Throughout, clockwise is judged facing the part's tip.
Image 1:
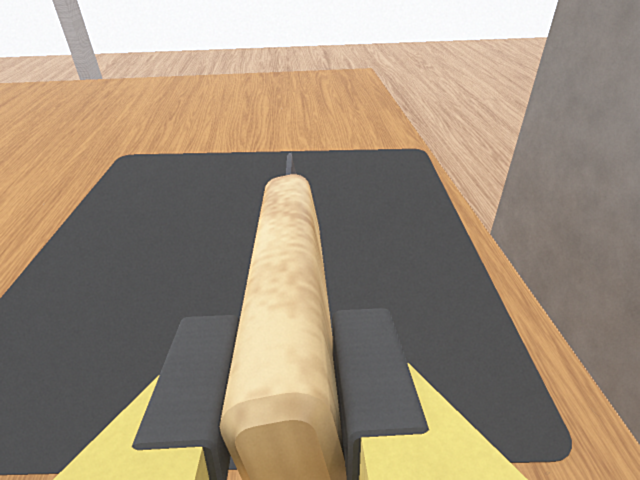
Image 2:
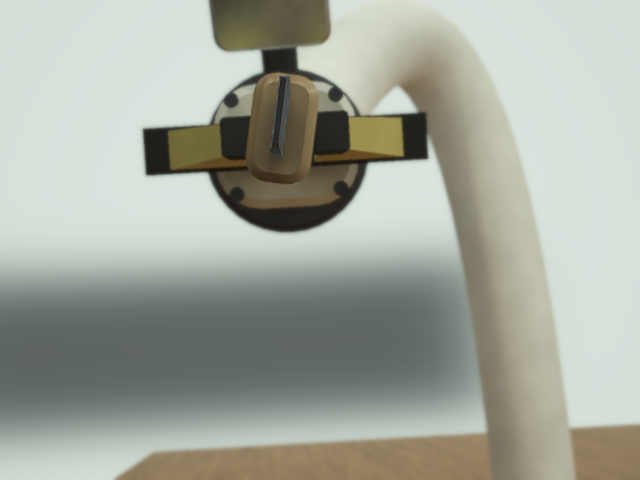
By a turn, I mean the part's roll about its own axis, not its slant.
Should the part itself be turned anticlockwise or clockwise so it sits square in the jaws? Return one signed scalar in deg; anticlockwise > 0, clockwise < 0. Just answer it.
+11
